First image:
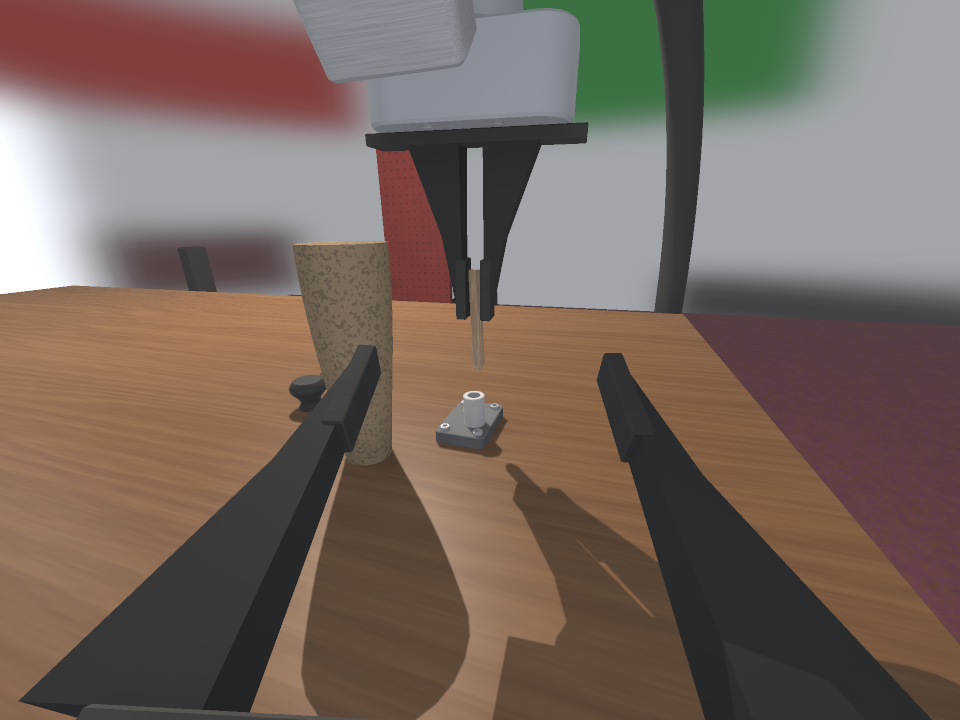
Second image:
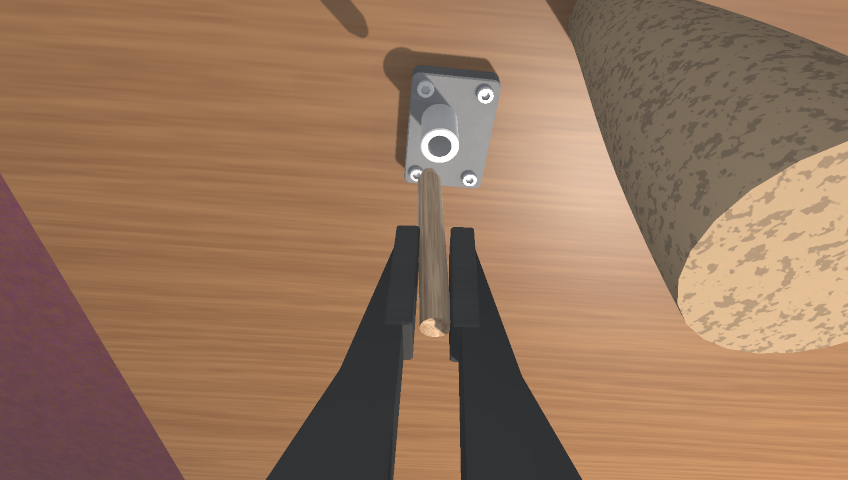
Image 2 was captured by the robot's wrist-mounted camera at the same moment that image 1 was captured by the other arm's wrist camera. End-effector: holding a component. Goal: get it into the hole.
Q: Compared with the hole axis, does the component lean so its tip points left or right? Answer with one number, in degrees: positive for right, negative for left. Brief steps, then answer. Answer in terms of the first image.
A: Tip at (478, 369)
50 mm back along its center line: (475, 289)
If it were straight, that would be at (477, 290)
The difference has a component of 1.9 px left
At about 1.69 px/mm, that's 1.9 / 1.69 = 1.1 mm
Its tail end leans asin(1.1 / 50) = 1° that way, so its tip points right
Answer: 1
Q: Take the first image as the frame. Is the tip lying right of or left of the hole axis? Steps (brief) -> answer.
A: Tip at (478, 369), hole at (473, 395)
Gap along the axis ≈ 18.5 mm
Pushed straight in, it lands at (479, 395)
Its miss has a component of 5.4 px right
Scale that way ≈ 1.53 px/mm
Offset = 5.4 / 1.53 = 3.5 mm
Answer: right
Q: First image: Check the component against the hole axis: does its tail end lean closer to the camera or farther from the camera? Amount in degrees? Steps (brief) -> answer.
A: If it were straight, the component would be seen about 69° from end-on
It's seen about 72° from end-on
Its tail end leans 72 - 69 = 3° farther from the camera, so its tip points closer to the camera
Answer: farther, 3 degrees
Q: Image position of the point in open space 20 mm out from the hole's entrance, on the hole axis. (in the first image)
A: (473, 366)
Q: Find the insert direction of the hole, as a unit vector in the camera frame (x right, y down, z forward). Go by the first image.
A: [0.02, 0.94, 0.34]
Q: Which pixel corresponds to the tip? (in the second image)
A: (428, 173)
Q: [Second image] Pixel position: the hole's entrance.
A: (439, 146)
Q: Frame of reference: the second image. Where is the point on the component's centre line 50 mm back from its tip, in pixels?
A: (434, 289)
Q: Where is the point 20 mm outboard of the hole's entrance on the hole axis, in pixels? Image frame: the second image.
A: (440, 176)
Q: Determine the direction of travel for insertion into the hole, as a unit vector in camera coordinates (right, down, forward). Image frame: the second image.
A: [0.02, -0.65, 0.76]
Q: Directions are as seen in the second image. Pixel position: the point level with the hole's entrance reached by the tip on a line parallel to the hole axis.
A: (429, 145)
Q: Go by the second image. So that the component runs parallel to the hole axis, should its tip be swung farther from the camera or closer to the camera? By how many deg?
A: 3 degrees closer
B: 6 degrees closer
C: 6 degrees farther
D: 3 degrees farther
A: D
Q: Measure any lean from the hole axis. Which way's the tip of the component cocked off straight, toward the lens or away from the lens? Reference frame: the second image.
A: Toward
